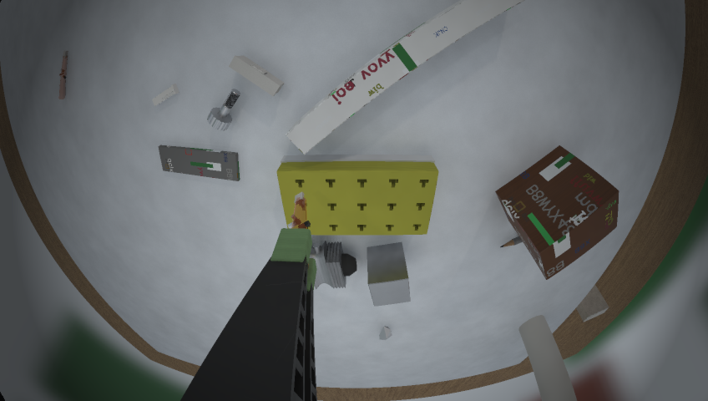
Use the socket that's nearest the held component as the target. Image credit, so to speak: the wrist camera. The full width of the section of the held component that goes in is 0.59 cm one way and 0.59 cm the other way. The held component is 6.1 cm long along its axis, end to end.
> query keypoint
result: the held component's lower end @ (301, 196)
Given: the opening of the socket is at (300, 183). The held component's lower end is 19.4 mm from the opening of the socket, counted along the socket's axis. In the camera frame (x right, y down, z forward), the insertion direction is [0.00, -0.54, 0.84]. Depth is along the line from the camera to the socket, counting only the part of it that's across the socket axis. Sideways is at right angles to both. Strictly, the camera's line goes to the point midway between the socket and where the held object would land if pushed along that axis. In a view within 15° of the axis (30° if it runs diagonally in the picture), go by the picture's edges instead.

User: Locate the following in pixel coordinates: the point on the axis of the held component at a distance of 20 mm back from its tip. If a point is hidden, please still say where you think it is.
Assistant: (300, 214)
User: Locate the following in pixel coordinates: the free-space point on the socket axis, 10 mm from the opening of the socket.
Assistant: (297, 190)
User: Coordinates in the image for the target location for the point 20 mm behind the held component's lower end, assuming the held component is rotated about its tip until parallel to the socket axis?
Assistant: (295, 214)
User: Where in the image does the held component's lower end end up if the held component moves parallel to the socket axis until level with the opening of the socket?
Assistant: (306, 181)
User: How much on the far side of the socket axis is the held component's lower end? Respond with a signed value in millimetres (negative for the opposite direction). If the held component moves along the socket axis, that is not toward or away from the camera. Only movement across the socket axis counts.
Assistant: -3.6
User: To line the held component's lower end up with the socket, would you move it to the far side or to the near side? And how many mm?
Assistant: 3.6 mm to the far side
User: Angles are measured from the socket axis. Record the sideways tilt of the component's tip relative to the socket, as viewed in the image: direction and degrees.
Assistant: Left, 8°
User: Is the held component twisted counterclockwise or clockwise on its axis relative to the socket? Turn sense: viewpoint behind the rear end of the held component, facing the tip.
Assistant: counterclockwise
